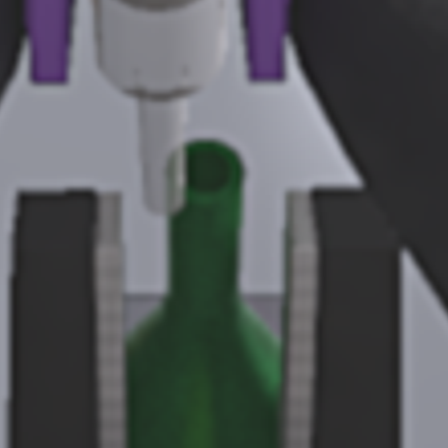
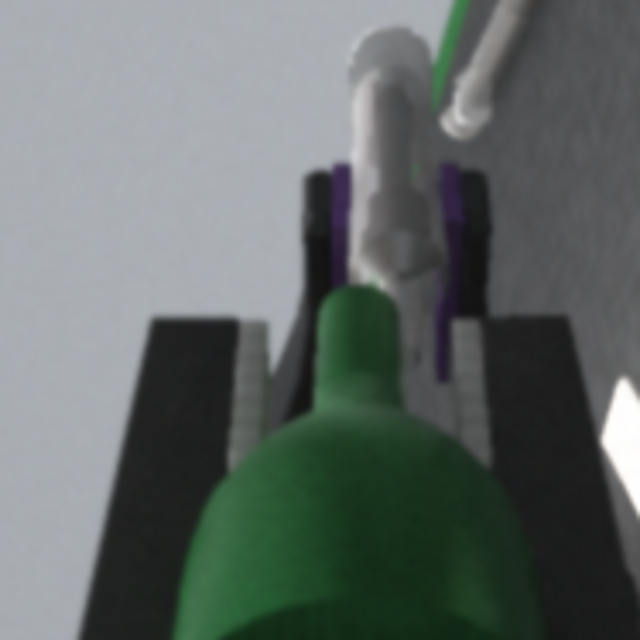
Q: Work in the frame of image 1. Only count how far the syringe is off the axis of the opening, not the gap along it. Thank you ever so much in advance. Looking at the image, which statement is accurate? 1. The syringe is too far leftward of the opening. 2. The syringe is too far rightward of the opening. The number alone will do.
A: 1

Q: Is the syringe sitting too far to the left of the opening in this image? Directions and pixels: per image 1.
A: Yes

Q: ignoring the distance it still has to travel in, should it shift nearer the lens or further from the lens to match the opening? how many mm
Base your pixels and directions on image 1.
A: further from the lens, 6.0 mm

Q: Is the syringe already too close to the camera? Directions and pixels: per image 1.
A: Yes
